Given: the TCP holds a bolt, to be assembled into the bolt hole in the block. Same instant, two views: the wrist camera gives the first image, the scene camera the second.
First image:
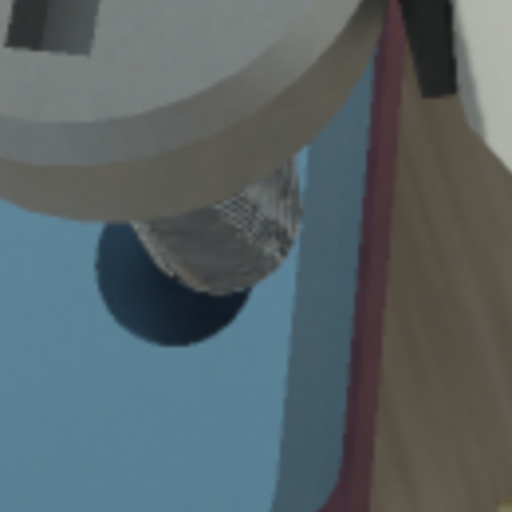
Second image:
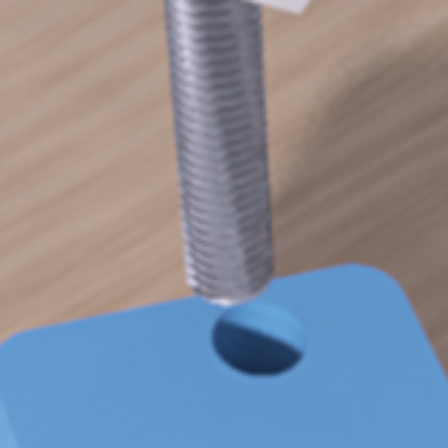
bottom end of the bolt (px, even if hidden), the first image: [222, 212]
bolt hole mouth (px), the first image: [176, 260]
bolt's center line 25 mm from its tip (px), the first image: [206, 170]
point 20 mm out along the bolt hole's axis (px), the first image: [143, 248]
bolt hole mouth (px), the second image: [259, 339]
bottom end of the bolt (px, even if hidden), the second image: [229, 275]
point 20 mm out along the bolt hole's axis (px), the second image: [266, 282]
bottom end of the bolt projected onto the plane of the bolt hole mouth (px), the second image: [225, 317]
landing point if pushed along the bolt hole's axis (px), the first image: [241, 224]
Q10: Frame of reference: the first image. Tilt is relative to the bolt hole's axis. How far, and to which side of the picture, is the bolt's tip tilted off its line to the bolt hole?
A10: 5.5° to the left
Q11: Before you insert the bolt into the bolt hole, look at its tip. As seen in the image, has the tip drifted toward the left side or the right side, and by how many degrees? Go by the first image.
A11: The left side, 5.5 degrees
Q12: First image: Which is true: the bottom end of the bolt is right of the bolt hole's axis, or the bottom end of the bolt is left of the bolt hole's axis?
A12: right
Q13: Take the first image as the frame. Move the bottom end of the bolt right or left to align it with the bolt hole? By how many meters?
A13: 0.008 m left
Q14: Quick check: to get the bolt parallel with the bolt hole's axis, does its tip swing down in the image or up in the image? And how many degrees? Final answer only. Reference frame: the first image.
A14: 4.9° up
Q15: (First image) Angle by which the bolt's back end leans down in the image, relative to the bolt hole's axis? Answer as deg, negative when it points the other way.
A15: -4.9
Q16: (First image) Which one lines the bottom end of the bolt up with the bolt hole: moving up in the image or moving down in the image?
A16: down
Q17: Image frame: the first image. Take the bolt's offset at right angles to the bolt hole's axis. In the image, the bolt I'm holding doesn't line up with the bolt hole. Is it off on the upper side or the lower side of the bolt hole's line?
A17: upper
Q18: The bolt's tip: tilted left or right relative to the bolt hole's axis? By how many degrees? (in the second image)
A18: 7.0° right
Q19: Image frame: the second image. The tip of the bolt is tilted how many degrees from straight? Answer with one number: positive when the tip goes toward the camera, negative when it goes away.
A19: +2.3°
